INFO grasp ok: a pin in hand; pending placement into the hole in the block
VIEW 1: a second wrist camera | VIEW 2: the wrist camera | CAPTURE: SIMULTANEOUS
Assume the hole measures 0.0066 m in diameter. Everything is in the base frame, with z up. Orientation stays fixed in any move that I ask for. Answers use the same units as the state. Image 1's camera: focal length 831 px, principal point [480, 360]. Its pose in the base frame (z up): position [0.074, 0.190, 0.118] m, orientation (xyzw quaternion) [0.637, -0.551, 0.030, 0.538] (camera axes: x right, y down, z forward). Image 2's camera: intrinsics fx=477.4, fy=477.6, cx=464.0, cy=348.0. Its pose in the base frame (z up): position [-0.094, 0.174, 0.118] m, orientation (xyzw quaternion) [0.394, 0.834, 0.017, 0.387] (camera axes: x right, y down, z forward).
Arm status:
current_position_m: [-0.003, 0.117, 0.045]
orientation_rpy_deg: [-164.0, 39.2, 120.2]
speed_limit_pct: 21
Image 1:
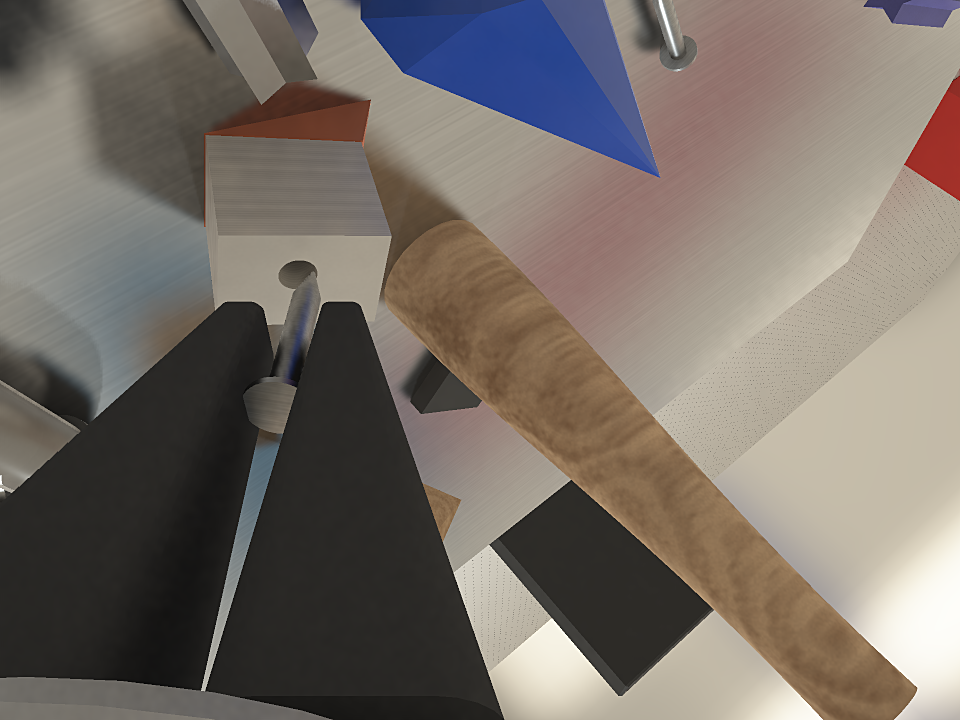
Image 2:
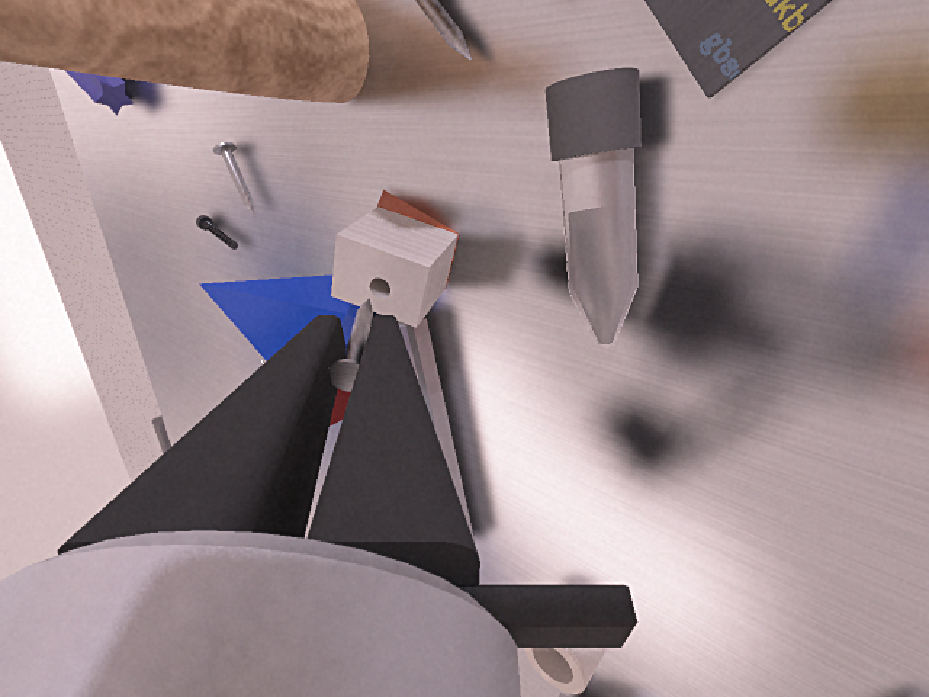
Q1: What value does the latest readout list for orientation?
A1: [-164.0, 39.2, 120.2]
